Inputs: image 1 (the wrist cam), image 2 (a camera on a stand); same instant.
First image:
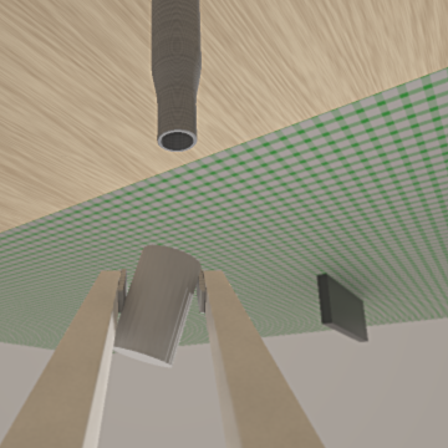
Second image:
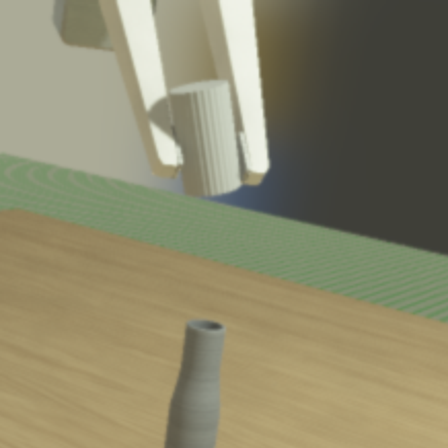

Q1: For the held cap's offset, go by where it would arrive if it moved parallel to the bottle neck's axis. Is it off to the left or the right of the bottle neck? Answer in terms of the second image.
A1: left
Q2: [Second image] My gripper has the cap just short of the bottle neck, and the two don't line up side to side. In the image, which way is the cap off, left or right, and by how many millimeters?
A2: Left, 4.0 mm
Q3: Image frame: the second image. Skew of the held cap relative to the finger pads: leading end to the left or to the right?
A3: Right
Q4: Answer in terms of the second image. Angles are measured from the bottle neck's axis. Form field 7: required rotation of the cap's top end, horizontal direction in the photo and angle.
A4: Right, 16°
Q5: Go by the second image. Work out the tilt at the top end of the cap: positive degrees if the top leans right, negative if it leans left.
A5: -16°
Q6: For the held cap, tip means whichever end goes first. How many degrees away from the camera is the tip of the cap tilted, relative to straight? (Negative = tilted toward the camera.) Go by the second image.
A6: 6°
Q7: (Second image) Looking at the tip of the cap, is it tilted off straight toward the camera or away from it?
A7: Away
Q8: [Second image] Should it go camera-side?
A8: Yes.
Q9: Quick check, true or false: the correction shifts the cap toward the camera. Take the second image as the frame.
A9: True
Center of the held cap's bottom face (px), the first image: (171, 258)
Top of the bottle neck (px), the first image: (177, 141)
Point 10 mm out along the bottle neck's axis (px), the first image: (177, 166)
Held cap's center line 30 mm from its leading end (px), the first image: (142, 350)
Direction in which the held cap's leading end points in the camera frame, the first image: [0.29, -0.91, 0.29]
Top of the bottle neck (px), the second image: (206, 324)
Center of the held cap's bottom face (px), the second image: (212, 188)
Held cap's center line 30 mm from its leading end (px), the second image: (199, 93)
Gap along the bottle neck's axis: 45.3 mm
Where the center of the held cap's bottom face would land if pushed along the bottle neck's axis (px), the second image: (195, 320)
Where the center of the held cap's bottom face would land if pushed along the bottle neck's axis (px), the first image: (171, 133)
